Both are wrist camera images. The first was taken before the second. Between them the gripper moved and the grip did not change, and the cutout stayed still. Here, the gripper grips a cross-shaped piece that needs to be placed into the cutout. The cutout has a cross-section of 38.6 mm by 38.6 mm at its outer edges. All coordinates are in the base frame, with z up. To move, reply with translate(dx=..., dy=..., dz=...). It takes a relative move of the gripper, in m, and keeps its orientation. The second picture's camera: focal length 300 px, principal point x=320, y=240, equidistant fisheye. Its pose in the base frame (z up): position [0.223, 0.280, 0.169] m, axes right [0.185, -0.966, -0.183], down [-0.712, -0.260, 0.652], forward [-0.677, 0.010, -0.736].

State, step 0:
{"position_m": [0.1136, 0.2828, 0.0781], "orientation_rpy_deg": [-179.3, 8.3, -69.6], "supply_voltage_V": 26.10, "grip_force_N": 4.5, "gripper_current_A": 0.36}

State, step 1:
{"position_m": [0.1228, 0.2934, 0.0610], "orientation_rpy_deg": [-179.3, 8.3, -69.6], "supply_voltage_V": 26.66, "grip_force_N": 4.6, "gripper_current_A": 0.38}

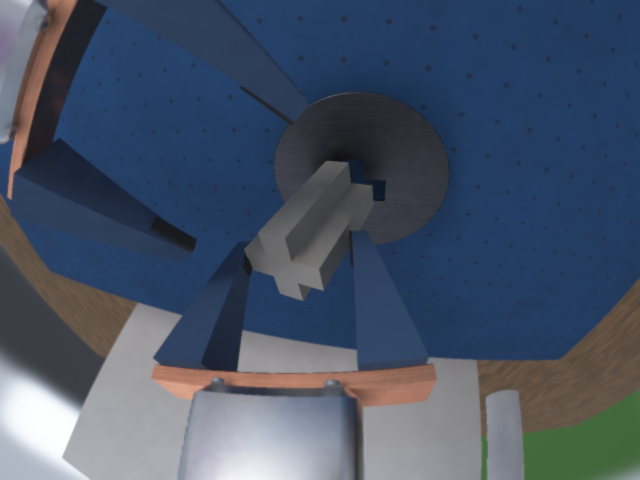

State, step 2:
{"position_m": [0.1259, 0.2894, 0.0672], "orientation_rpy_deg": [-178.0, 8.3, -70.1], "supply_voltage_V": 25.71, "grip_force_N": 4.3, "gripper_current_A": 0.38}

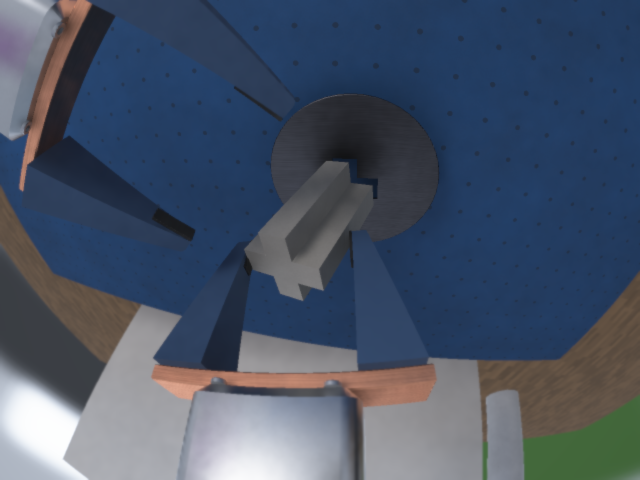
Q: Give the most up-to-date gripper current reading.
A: 0.38 A
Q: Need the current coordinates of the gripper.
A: [0.1259, 0.2894, 0.0672]
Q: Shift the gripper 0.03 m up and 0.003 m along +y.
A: translate(dx=0.0000, dy=0.0030, dz=0.0300)
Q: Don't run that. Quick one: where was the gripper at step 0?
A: [0.1136, 0.2828, 0.0781]
